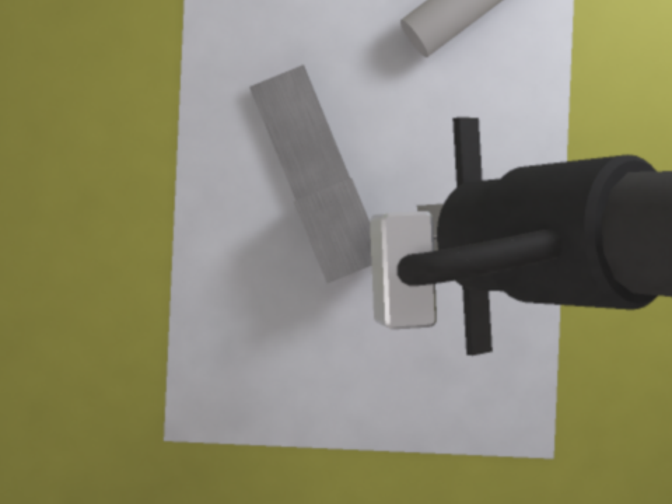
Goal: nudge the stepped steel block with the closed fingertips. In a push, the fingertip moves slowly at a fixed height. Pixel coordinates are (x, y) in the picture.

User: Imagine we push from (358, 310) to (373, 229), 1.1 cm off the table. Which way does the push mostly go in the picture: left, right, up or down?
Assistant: up

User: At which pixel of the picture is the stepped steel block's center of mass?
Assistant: (330, 207)

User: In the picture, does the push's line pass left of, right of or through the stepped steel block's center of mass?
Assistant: Right of it

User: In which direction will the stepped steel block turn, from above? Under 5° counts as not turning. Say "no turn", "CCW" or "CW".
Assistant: CCW
